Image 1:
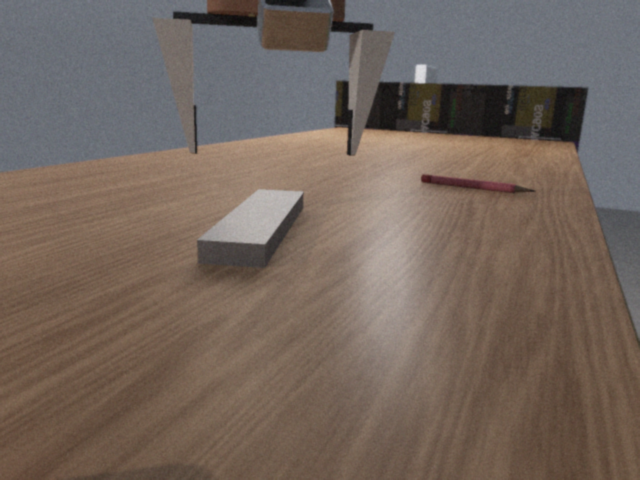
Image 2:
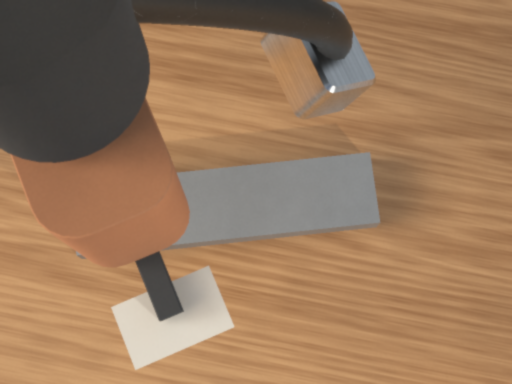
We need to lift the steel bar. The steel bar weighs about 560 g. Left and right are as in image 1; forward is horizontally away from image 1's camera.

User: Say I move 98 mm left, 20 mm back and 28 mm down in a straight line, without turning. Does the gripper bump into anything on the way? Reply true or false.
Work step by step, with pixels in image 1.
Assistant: Path of the gripper's tip: (274, 154) to (129, 193)
Height above the table: 46 mm to 18 mm
Nothing is in the way.
Answer: false
